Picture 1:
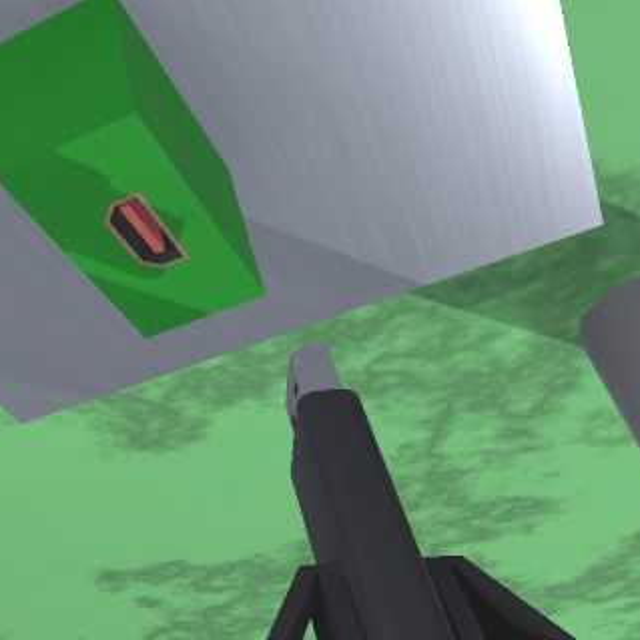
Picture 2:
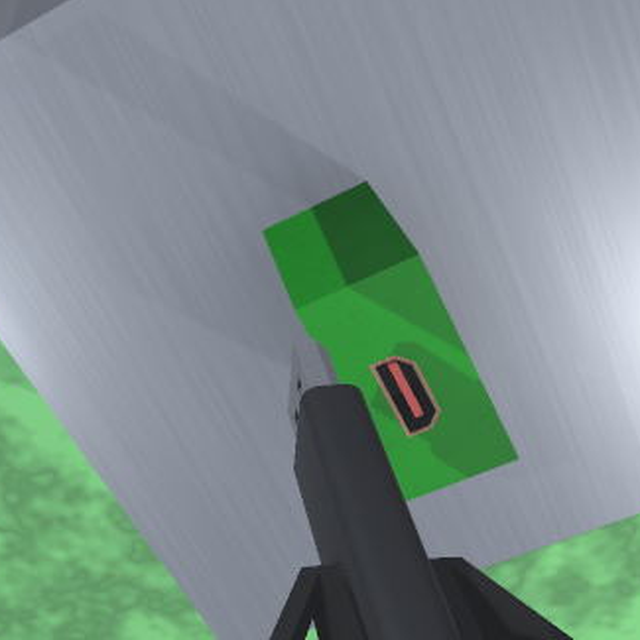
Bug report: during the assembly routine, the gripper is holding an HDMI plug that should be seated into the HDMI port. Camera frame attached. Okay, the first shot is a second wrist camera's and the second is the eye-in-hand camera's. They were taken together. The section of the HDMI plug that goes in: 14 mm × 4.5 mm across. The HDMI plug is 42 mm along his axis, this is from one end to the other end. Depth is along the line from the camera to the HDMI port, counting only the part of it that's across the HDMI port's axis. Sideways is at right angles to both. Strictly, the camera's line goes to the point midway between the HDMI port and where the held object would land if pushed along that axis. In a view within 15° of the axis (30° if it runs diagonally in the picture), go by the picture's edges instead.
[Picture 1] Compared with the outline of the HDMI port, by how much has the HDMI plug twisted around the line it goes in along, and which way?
Clockwise, 25°.
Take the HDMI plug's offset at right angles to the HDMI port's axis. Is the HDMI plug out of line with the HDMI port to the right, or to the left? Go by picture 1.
right
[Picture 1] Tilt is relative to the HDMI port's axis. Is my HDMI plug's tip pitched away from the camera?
Yes.
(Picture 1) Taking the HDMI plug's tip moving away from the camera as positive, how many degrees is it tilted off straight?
11°
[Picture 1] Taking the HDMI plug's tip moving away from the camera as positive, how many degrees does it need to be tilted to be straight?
-11°
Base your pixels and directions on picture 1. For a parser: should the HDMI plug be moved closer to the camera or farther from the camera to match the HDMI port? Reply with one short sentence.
It should be moved closer to the camera.
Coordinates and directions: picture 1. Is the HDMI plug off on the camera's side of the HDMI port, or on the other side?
the other side
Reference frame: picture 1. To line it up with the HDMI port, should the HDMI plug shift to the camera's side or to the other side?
the camera's side
